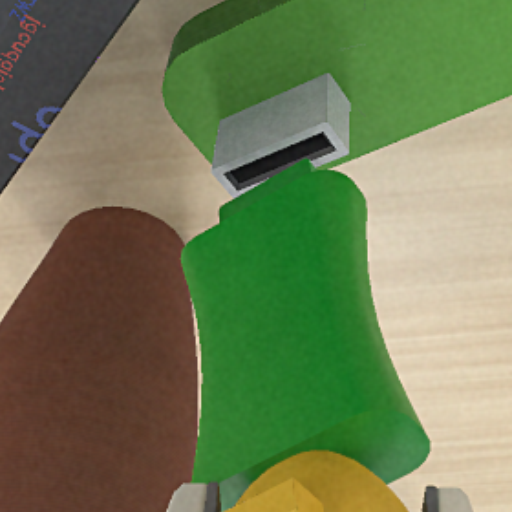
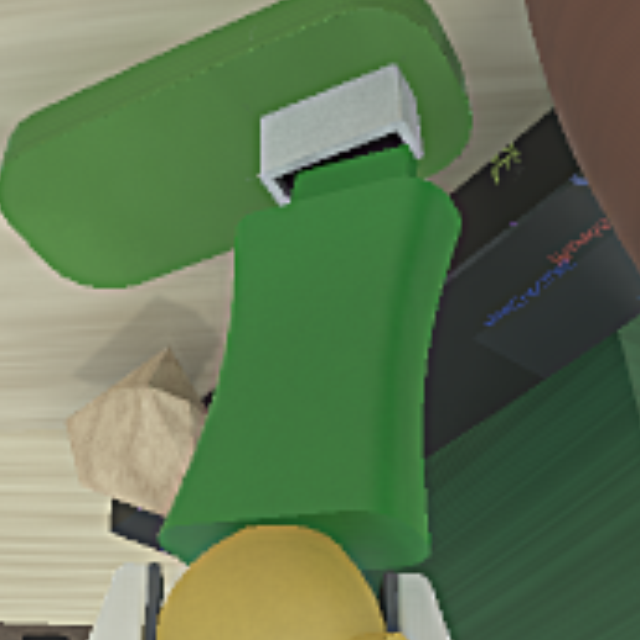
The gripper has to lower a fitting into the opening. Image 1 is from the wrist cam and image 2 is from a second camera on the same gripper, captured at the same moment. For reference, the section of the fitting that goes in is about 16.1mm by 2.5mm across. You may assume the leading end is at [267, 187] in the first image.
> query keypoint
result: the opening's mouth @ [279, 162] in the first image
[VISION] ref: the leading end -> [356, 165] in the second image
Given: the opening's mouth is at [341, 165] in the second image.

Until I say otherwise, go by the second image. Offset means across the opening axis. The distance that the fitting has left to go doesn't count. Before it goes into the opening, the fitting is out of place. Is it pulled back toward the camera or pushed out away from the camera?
Pulled back

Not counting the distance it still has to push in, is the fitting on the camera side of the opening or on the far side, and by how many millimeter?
On the camera side, 2 mm.

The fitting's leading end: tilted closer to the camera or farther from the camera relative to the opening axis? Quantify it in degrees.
4.1° closer

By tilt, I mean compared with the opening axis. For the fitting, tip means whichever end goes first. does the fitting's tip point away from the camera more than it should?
no

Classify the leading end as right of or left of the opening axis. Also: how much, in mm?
2 mm right

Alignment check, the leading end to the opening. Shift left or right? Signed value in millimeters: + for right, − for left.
-2

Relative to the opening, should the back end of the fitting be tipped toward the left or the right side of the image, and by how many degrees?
Toward the right side, 9.8 degrees

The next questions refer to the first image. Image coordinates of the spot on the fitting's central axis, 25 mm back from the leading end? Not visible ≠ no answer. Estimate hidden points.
[283, 302]

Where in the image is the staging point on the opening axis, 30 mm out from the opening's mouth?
[264, 316]

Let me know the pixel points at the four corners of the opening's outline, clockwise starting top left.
[228, 175], [321, 136], [330, 149], [238, 186]

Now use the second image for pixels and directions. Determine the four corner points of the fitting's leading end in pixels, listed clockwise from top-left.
[299, 172], [407, 144], [415, 157], [308, 184]

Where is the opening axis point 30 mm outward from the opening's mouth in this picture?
[350, 342]

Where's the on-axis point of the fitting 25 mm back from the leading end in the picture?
[329, 322]

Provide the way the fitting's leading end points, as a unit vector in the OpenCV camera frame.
[0.16, -0.74, 0.65]

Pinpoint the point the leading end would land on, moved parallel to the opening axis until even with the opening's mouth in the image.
[355, 150]

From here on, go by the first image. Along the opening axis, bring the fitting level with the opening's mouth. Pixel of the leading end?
[268, 174]

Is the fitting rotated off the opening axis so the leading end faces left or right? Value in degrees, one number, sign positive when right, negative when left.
-8.6

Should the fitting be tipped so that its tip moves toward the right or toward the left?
Its tip should move toward the right.
